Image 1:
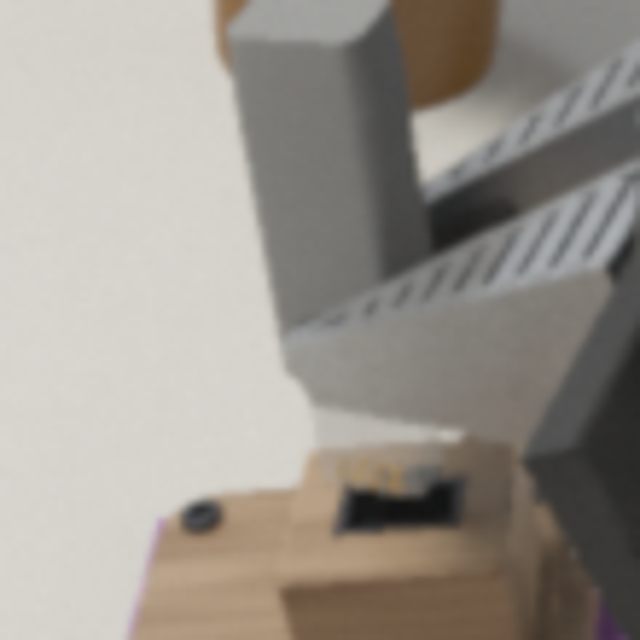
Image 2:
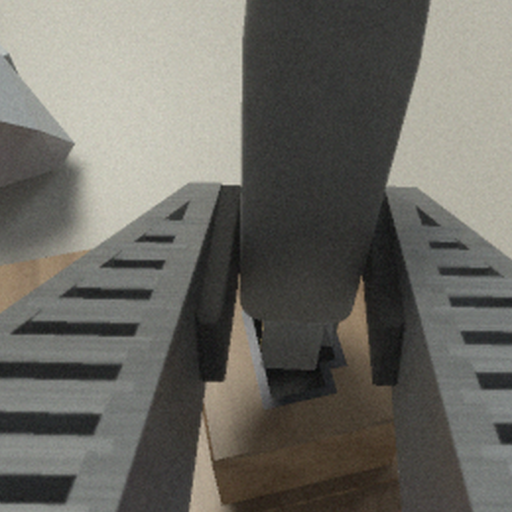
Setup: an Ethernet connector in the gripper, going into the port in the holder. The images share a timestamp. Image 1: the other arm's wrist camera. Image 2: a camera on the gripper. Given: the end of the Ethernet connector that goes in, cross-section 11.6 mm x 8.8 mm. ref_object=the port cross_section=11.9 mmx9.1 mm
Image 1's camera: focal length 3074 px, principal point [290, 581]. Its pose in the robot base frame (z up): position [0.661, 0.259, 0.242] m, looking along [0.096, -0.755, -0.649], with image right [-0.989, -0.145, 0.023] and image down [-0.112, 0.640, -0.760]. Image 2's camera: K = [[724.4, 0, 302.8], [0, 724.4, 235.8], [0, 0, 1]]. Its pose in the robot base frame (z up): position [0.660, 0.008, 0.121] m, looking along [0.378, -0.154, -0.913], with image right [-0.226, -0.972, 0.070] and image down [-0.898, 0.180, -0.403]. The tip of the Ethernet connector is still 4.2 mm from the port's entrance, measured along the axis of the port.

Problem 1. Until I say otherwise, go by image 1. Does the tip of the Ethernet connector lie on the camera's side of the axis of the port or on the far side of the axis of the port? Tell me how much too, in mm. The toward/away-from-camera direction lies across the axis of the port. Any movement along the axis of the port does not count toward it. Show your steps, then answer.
Image 1: leading end at [384, 474], port at [400, 505]
Image 2: leading end at [289, 326], port at [287, 350]
Let g be the gap along the axis, d the offset away from image 1's camera, and s the offset to the right in image 1
s ≈ -0.9 mm
In image 1 it looks 3.7 mm out along the axis: 0.8 g + 0.6 d = 3.7
In image 2 it looks 0.2 mm across the axis (right is positive): 0.89 d + 0.46 s = 0.2
Solving: g = 4.1 mm, d = 0.7 mm
So: Far side, 0.7 mm

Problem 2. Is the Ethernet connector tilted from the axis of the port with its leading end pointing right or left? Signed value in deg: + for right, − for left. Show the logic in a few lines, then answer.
Leading end at [384, 474]
50 mm back along its center line: [315, 59]
If it were straight, that would be at [290, 74]
The difference has a component of 28.5 px right
At about 10.15 px/mm, that's 28.5 / 10.15 = 2.8 mm
Its rear end leans asin(2.8 / 50) = 3° that way, so its leading end points left
So: -3

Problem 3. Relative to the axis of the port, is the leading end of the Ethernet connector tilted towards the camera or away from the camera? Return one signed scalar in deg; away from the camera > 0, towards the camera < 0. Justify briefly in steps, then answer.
If it were straight, the Ethernet connector would be seen about 54° from end-on
It's seen about 56° from end-on
Its rear end leans 56 - 54 = 2° away from the camera, so its leading end points towards the camera
So: -2

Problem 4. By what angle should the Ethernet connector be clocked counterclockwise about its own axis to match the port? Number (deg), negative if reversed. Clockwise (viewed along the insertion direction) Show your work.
Across its leading end, its midline runs from [335, 468] to [434, 479]
Matched to the port, that would run from [332, 476] to [437, 471]
So it's rolled about 15° clockwise
So: 15

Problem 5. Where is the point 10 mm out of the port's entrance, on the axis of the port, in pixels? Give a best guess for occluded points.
[383, 433]

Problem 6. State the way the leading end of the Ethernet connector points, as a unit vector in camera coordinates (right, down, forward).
[0.15, 0.80, 0.58]

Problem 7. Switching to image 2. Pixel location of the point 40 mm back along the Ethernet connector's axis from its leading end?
[319, 90]

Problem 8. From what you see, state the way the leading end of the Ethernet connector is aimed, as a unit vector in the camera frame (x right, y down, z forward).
[-0.08, 0.57, 0.82]

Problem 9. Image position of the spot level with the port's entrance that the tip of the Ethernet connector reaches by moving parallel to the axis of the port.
[289, 342]

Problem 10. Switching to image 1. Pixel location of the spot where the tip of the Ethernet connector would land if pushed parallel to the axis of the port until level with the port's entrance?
[391, 504]
